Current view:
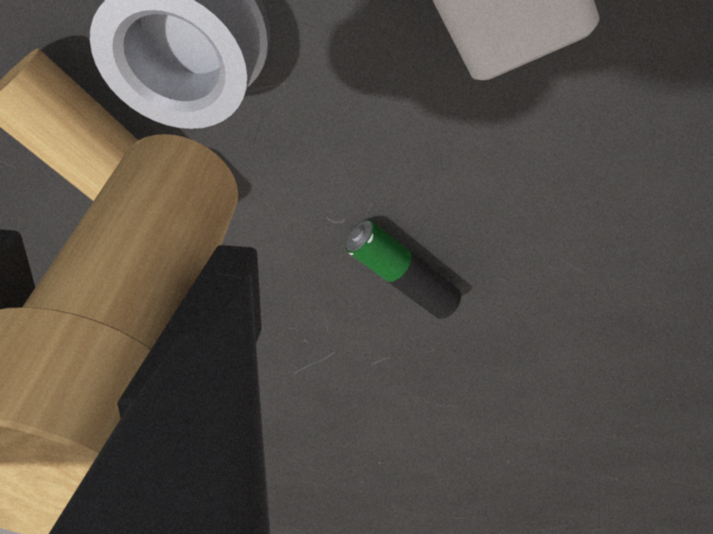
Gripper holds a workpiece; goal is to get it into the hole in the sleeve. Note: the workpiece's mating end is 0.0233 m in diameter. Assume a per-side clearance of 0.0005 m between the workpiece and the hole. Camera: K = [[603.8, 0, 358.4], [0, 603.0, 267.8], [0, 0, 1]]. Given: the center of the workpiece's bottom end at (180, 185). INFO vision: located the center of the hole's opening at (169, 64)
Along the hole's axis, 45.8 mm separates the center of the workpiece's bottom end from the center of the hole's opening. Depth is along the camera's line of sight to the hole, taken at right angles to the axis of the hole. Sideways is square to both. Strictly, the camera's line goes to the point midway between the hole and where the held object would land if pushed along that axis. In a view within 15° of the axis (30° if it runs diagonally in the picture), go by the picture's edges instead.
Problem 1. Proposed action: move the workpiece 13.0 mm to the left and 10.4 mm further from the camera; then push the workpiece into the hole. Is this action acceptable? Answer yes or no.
No. Tilt the workpiece's rear end 3 degrees to the right and 5 degrees further from the camera, pivoting on its tip. Then make that move, and push it straight in.
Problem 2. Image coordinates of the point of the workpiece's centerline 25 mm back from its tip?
(135, 272)
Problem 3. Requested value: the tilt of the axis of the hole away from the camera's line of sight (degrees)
38
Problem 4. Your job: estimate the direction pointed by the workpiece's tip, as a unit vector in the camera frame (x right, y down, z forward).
[0.09, -0.69, 0.72]
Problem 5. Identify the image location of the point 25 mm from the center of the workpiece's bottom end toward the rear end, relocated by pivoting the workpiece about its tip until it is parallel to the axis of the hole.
(139, 282)
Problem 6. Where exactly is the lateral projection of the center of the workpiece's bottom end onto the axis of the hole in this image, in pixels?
(102, 186)
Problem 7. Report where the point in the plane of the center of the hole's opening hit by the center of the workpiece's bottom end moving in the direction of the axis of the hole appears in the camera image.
(232, 61)
